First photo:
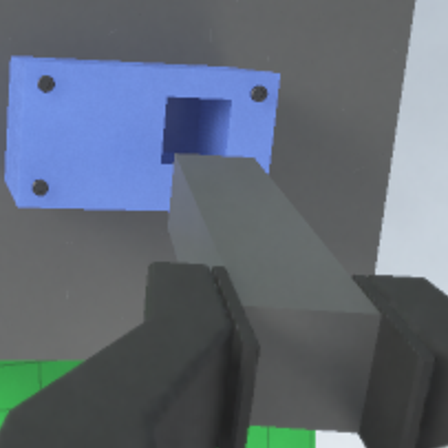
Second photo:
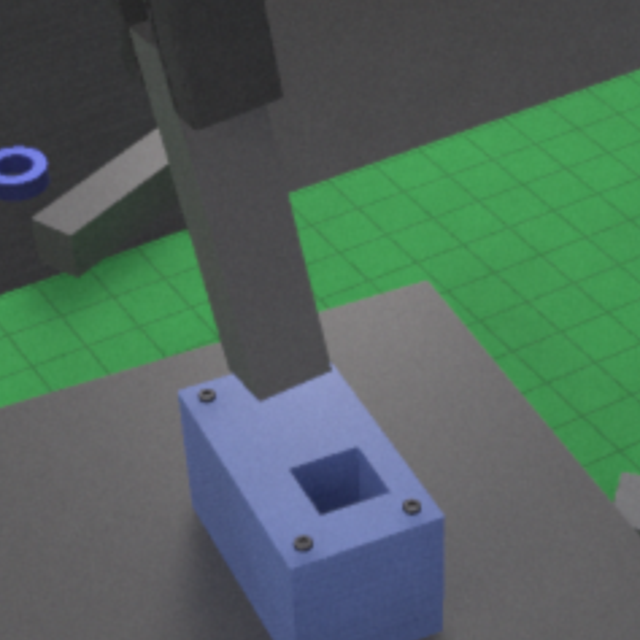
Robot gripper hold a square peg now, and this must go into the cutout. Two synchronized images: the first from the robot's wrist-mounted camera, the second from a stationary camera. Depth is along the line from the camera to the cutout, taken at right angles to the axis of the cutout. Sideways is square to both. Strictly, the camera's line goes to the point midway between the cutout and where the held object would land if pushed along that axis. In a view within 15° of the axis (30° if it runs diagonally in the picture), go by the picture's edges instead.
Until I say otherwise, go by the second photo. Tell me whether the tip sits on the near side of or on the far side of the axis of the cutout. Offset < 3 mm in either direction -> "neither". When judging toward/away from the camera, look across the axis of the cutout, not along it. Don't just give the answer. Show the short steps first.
The second photo: tip at [279, 370], cutout at [339, 480]
The first photo: tip at [210, 192], cutout at [196, 131]
Let g be the gap along the axis, d the offset away from the second photo's camera, and s the offset to the right in the second photo
s ≈ -11.8 mm
In the second photo it looks 24.2 mm out along the axis: 0.74 g + 0.67 d + 0.01 s = 24.2
In the first photo it looks 8.0 mm out along the axis: 0.35 g - 0.93 d + 0.07 s = 8.0
Solving: g = 30.9 mm, d = 2.1 mm
Answer: neither

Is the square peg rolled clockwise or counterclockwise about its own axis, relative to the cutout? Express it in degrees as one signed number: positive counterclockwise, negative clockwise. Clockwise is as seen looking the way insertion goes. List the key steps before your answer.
Across its tip, its midline runs from [243, 385] to [315, 354]
Matched to the cutout, that would run from [243, 385] to [316, 355]
So it's rolled about 1° counterclockwise
Answer: 1

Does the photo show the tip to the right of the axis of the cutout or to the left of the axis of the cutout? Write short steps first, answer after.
Tip at [279, 370], cutout at [339, 480]
Gap along the axis ≈ 30.8 mm
Pushed straight in, it lands at [287, 476]
Its miss has a component of 51.5 px left
Scale that way ≈ 4.37 px/mm
Offset = 51.5 / 4.37 = 11.8 mm
Answer: left

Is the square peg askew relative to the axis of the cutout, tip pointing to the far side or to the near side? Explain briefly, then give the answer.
If it were straight, the square peg would be seen about 52° from end-on
It's seen about 60° from end-on
Its rear end leans 60 - 52 = 8° to the far side, so its tip points to the near side
Answer: near side

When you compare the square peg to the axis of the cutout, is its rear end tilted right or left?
left

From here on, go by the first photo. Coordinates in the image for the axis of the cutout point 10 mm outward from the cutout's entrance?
[209, 137]

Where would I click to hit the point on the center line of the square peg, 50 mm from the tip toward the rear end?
[257, 285]

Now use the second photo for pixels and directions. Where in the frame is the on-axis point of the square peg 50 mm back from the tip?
[221, 155]

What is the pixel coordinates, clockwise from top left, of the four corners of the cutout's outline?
[288, 468], [358, 446], [391, 492], [320, 516]

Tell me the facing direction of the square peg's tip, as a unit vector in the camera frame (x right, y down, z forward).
[0.18, 0.73, 0.66]

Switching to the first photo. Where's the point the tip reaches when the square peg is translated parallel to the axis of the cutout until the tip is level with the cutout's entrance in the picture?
[169, 168]

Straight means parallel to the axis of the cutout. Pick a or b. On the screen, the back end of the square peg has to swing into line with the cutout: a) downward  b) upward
b

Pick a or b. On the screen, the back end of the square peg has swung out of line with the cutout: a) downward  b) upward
a
